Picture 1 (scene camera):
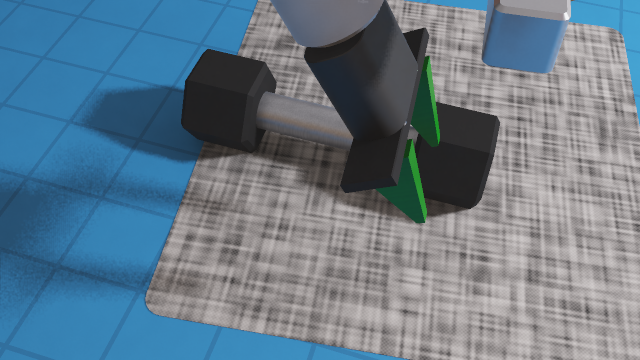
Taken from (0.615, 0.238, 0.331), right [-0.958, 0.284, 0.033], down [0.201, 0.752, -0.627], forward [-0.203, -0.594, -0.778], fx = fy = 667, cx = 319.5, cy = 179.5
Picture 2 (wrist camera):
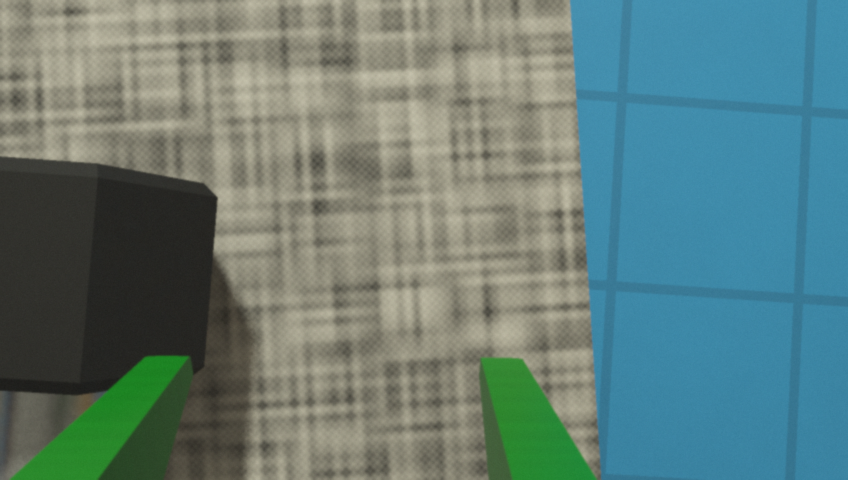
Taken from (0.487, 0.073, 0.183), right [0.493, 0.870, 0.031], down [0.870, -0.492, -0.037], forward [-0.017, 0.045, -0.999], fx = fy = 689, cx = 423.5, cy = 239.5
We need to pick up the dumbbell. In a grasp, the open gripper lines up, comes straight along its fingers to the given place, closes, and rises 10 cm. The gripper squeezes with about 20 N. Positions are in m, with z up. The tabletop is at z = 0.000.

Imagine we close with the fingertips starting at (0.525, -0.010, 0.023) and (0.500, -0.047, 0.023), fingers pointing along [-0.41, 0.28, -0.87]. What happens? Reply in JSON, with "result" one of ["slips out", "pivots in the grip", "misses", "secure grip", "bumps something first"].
{"result": "secure grip"}

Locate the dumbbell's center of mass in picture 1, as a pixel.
(337, 128)
